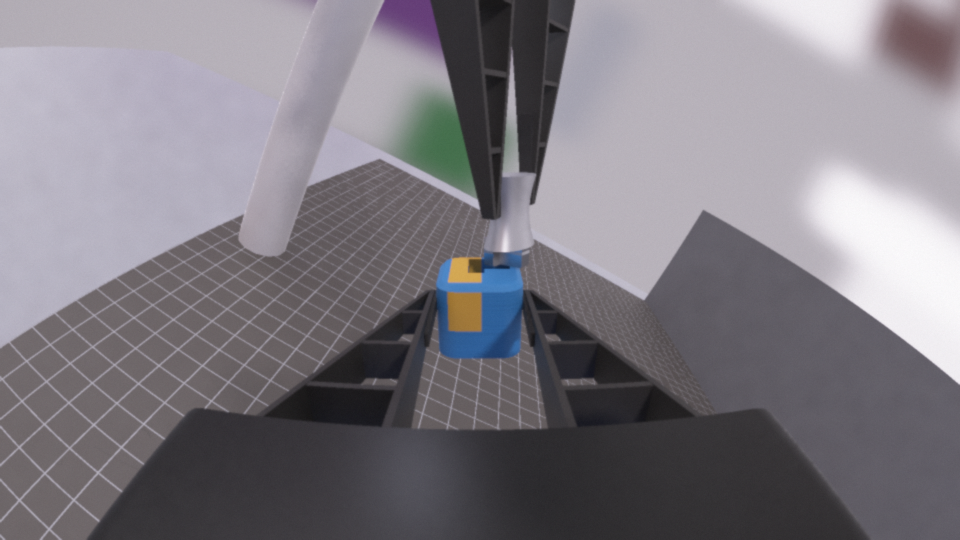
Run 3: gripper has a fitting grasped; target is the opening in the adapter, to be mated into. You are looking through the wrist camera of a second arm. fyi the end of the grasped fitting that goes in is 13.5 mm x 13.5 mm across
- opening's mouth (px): [488, 265]
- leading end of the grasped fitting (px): [509, 263]
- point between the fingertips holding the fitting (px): [510, 210]
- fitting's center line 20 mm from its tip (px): [510, 210]
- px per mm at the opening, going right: 2.7
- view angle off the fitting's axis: 74°
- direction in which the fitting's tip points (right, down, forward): [0.00, 0.96, 0.29]
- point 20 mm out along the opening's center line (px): [489, 213]
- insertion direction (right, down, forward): [0.00, 0.94, 0.35]
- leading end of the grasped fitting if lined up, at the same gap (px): [489, 263]
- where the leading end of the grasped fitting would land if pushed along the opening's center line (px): [509, 265]
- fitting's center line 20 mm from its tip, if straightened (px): [510, 211]
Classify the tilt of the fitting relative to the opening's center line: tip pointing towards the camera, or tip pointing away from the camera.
towards
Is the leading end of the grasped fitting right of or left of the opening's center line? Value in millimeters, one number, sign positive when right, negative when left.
+7.6
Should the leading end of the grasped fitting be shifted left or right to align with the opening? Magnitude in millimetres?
7.6 mm left
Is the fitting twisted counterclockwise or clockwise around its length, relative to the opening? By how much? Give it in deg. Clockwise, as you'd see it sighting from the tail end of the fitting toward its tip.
36° clockwise
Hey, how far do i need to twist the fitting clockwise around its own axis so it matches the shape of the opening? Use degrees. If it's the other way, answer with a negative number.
-36
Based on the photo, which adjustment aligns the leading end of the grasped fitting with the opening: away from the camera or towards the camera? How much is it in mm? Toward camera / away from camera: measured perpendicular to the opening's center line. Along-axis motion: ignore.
0.5 mm towards
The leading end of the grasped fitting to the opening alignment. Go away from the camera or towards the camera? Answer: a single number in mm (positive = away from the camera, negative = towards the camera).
-0.5
